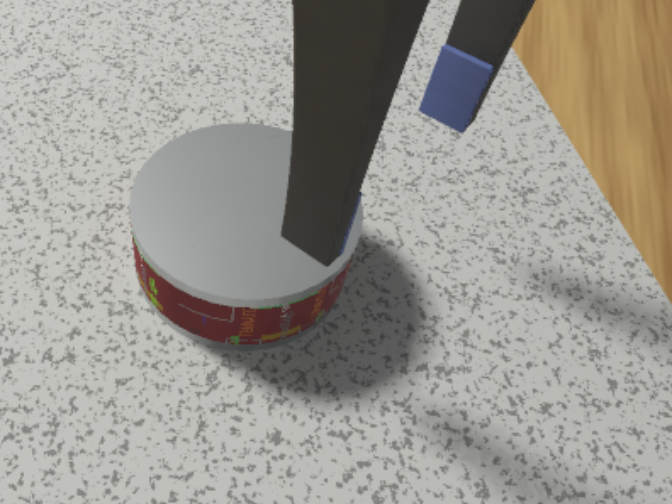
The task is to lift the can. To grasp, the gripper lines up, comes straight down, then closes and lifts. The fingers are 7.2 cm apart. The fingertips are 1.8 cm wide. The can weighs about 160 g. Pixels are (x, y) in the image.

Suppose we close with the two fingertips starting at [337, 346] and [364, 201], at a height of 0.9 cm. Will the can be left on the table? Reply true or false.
true
